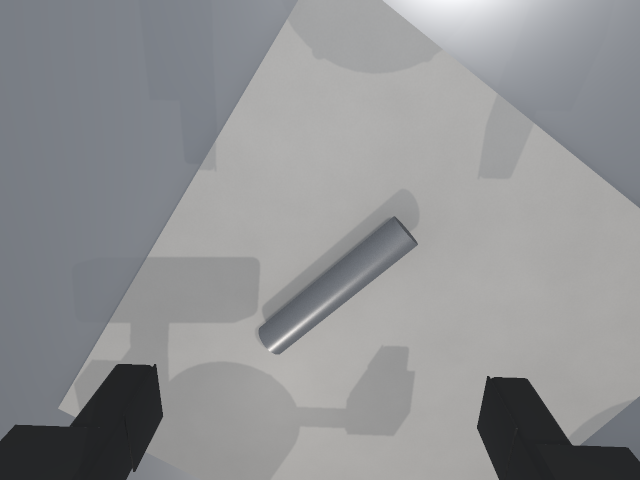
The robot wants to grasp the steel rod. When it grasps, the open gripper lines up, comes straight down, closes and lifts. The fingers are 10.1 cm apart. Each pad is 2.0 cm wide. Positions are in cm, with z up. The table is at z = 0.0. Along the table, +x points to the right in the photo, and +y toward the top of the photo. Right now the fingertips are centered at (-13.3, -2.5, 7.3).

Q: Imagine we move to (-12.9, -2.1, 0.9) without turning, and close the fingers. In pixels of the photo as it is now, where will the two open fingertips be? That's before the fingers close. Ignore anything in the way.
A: (220, 287) and (443, 294)

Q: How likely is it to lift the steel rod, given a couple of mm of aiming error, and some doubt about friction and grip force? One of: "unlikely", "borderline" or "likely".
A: borderline

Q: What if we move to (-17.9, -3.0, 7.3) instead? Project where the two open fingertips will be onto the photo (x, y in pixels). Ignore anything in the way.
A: (19, 399) and (334, 410)

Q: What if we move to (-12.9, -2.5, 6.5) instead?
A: (181, 375) and (486, 386)
